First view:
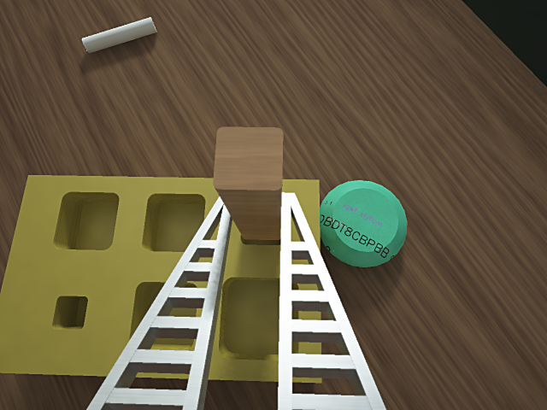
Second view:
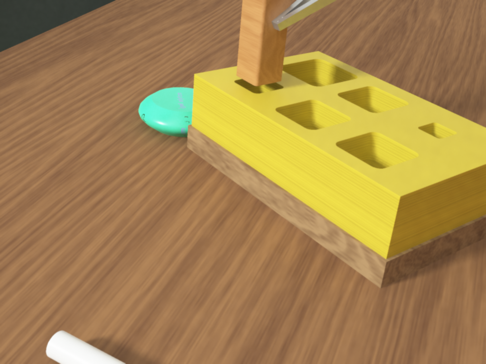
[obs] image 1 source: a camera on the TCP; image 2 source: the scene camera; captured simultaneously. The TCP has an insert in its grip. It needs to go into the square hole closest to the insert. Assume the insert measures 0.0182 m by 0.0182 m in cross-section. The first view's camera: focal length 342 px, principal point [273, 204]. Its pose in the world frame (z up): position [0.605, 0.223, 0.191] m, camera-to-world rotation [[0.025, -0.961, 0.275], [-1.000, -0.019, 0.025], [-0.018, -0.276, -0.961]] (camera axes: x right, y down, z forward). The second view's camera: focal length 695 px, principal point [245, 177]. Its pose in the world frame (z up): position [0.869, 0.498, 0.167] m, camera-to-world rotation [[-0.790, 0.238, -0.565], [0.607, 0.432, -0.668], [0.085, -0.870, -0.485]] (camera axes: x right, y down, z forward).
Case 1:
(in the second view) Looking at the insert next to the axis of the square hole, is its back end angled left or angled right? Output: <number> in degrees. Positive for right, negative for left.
0
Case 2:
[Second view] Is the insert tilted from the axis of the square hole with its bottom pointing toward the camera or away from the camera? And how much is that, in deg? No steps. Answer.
0 degrees
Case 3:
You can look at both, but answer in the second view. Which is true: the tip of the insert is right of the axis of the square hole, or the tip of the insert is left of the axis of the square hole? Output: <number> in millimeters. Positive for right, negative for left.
-0.4
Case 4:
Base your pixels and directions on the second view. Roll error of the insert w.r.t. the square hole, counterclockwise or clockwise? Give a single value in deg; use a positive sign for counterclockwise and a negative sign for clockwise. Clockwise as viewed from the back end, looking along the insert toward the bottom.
0
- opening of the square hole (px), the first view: [262, 223]
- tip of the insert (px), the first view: [262, 220]
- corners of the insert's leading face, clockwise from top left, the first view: [244, 202], [281, 202], [281, 240], [242, 239]
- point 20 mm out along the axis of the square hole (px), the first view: [260, 213]
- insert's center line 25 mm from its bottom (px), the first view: [259, 206]
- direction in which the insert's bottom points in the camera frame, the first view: [0.02, 0.28, 0.96]
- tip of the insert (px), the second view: [258, 77]
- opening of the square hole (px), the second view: [258, 84]
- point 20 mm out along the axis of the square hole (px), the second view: [262, 48]
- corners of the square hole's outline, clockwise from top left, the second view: [231, 80], [261, 74], [286, 87], [255, 94]
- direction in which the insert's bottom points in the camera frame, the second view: [-0.08, 0.87, 0.48]
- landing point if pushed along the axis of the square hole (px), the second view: [258, 84]
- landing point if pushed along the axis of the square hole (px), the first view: [262, 222]
